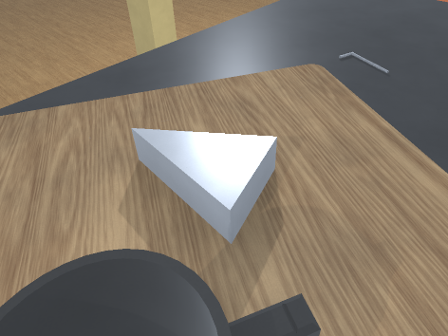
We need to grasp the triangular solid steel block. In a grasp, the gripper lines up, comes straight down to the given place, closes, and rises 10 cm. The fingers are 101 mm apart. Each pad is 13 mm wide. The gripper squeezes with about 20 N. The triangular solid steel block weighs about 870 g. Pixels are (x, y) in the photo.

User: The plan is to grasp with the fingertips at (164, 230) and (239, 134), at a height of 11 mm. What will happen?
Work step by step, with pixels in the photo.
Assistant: Way in: clear.
The fingers overlap it by 20 mm from their tips.
Width at the pads: 50 mm
Once gripped, the pads press on it about 20° from head-on.
Weight: about 870 g
Center of mass: (211, 170), 3 mm horizontally from the middle of where it's gripped
The pads can hold that.
Answer: It's held firmly, and lifts cleanly.
